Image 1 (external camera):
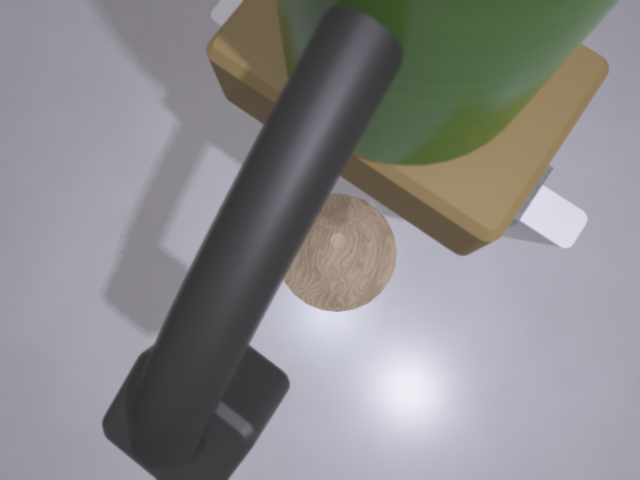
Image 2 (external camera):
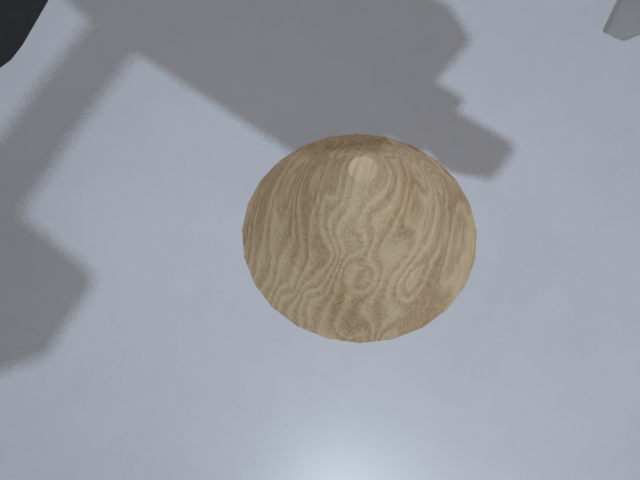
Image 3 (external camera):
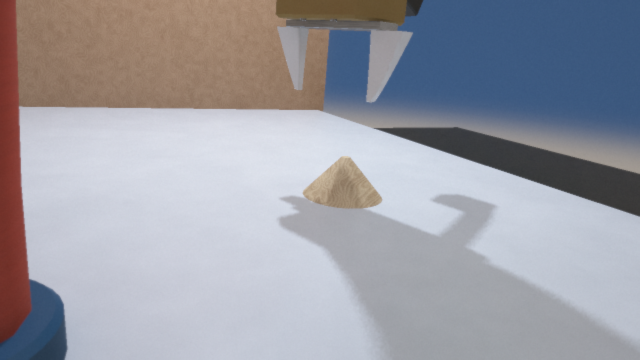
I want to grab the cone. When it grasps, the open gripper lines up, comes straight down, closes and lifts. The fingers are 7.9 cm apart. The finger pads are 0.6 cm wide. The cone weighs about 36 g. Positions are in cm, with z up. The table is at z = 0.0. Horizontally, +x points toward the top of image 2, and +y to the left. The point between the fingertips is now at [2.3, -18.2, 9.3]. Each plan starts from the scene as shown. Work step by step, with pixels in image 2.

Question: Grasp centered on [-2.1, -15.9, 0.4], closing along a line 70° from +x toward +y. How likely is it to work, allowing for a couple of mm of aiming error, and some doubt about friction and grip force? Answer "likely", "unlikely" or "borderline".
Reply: Open fingertips: [214, 253] and [462, 335]
Their height above the table: 0.4 cm
Way in: clear.
The fingers overlap it by 1.4 cm from their tips.
They meet a corner or a slope.
That's too steep for friction to hold.
Answer: unlikely

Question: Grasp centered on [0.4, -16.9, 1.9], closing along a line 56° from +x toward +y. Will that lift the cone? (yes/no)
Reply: Open fingertips: [258, 132] and [483, 260]
Their height above the table: 1.9 cm
Way in: clear.
The fingers overlap it by 1.8 cm from their tips.
They meet a corner or a slope.
That's too steep for friction to hold.
Answer: no
